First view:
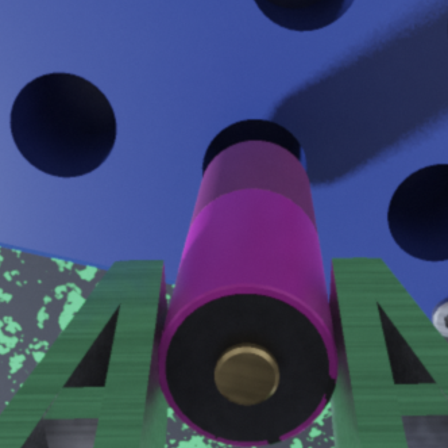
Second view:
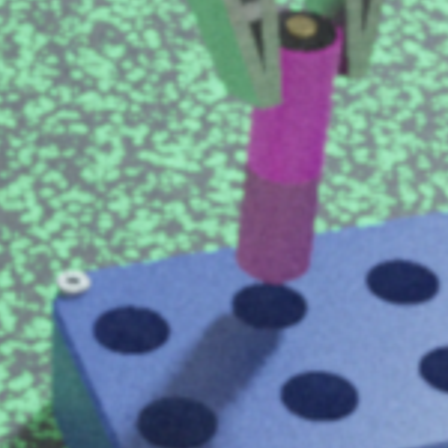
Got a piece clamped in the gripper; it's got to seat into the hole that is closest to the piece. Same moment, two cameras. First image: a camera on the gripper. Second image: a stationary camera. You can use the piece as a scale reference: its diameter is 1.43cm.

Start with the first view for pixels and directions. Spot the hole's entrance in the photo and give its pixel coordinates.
(254, 170)
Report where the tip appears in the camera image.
(255, 194)
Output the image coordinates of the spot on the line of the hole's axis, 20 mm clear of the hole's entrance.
(256, 218)
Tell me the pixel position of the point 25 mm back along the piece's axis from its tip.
(252, 260)
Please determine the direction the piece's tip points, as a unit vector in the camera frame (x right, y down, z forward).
[0.03, -0.35, 0.94]
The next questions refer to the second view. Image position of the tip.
(272, 260)
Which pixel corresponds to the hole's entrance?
(269, 305)
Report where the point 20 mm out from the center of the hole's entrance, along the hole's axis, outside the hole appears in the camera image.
(275, 219)
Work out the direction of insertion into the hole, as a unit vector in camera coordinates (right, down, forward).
[-0.08, 0.71, 0.70]
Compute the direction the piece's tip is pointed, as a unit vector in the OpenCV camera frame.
[-0.12, 0.70, 0.71]
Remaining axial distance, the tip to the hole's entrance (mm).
10.7 mm
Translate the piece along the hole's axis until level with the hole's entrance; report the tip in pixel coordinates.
(269, 305)
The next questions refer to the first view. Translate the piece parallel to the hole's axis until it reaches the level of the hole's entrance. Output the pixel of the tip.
(254, 170)
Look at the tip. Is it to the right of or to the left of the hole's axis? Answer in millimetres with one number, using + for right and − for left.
0.0
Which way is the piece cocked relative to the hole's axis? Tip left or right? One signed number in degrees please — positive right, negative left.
+1
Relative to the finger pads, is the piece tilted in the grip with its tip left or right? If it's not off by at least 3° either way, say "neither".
neither
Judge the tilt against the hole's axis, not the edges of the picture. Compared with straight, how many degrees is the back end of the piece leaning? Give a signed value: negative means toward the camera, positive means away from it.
-2°
